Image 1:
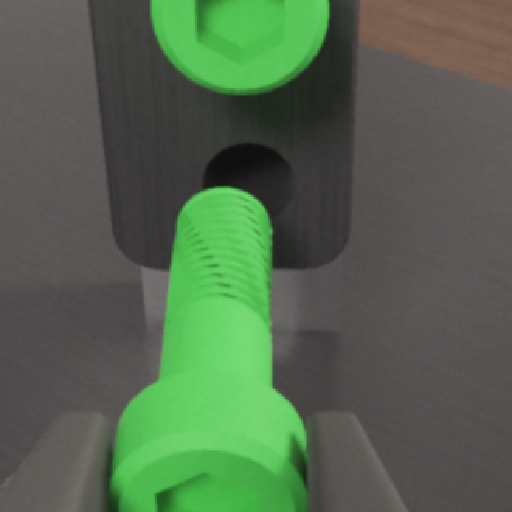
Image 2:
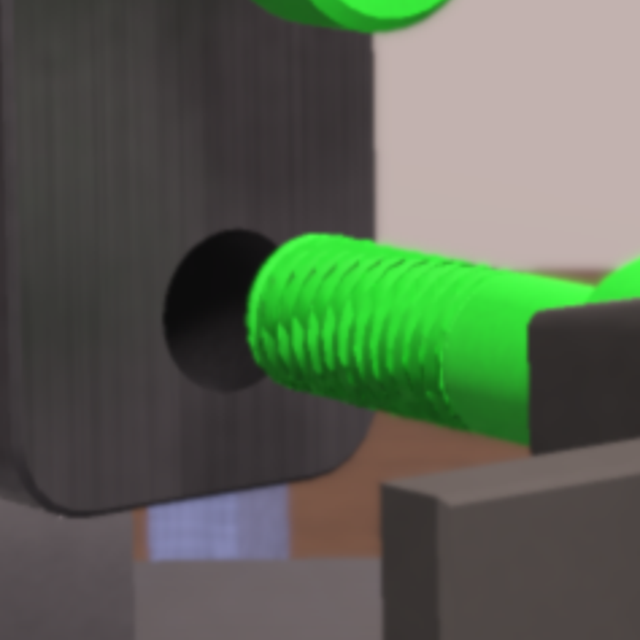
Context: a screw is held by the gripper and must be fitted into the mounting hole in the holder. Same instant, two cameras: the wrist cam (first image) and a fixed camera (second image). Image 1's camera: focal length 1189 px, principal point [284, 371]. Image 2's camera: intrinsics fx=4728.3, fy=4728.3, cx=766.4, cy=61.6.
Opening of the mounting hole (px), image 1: [248, 184]
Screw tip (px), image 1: [224, 227]
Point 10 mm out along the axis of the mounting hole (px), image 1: [247, 223]
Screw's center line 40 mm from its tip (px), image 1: [211, 440]
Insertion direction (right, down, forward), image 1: [-0.01, -0.62, 0.78]
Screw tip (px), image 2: [310, 311]
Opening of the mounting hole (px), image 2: [231, 310]
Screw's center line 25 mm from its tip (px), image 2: [518, 358]
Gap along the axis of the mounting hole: 14 mm
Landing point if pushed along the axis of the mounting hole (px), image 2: [200, 287]
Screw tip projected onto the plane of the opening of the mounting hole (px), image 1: [227, 171]
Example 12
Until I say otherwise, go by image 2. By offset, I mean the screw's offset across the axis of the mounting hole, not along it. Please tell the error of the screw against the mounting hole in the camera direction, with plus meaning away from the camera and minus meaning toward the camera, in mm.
-3 mm
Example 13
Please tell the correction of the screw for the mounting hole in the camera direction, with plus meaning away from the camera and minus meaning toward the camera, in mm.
+3 mm
